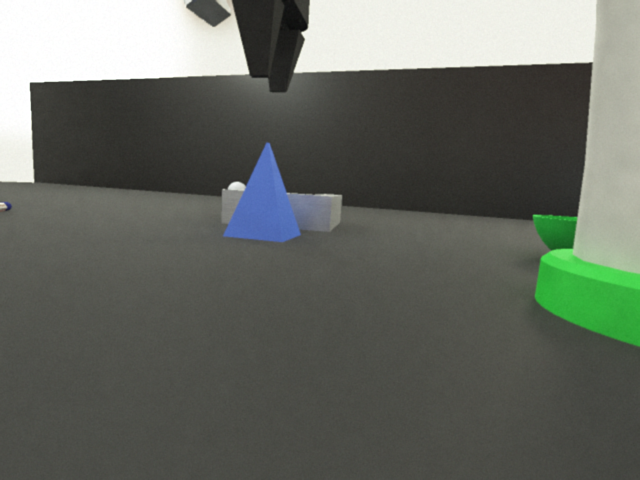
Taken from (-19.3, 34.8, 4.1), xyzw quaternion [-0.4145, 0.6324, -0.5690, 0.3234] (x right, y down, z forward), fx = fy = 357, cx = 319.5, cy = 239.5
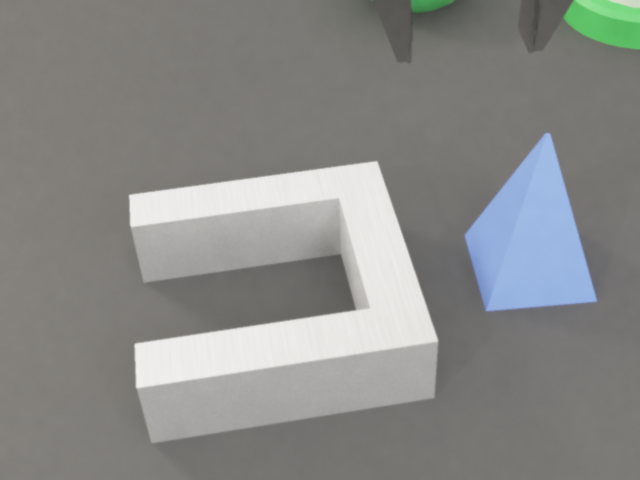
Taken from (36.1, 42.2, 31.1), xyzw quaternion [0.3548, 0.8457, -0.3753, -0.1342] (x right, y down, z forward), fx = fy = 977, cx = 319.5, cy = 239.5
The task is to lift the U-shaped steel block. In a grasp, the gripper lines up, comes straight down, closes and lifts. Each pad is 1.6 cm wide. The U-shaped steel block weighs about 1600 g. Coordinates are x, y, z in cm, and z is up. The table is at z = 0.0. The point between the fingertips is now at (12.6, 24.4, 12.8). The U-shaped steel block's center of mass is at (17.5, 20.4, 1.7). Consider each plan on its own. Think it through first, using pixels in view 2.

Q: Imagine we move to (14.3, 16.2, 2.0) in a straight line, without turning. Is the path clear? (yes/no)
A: Path of the gripper's tip: (465, 46) to (287, 201)
Height above the table: 12.8 cm to 2.0 cm
After 11.9 cm, a finger hits the U-shaped steel block at (260, 200).
Answer: no

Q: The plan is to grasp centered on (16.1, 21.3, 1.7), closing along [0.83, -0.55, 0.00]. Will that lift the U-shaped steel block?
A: Open fingertips: (289, 287) and (382, 271)
Their height above the table: 1.7 cm
Way in: a finger hits the U-shaped steel block at (379, 231).
Answer: No.

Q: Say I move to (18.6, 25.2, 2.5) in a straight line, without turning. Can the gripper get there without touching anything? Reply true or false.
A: Path of the gripper's tip: (465, 46) to (365, 349)
Height above the table: 12.8 cm to 2.5 cm
After 10.9 cm, a finger hits the U-shaped steel block at (318, 316).
Answer: false
